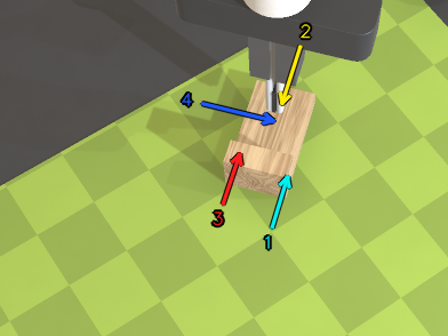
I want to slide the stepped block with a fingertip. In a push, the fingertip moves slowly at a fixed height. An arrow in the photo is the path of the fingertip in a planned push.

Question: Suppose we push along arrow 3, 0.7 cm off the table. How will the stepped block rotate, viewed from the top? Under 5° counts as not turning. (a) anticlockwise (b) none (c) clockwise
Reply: c
